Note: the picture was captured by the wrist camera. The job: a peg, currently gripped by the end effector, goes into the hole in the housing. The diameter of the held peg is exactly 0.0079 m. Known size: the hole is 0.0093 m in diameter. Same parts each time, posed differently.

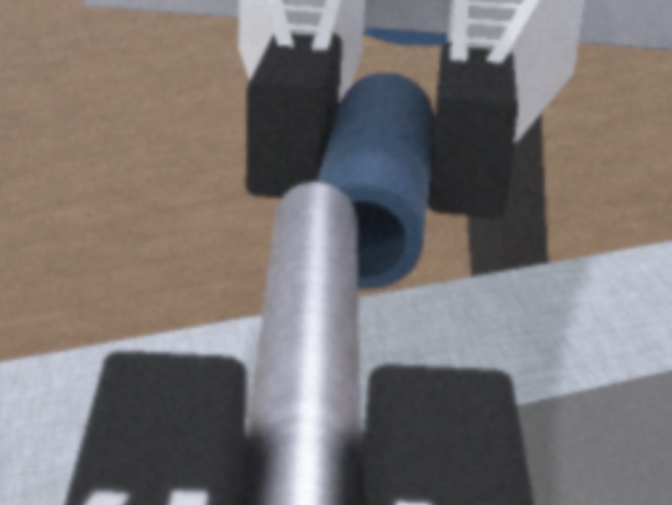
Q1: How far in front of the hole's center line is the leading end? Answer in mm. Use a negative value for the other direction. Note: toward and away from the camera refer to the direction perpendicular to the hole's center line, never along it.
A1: 5.6
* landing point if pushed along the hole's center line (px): [325, 183]

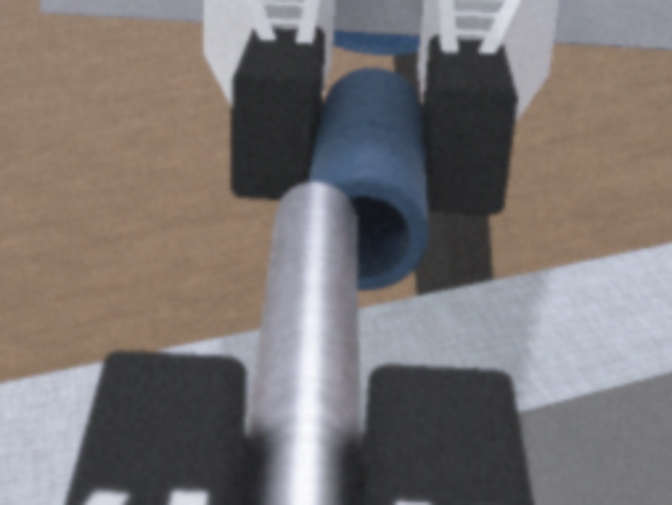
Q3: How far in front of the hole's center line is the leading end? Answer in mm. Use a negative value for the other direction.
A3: 2.3
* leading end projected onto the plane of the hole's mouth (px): [316, 211]
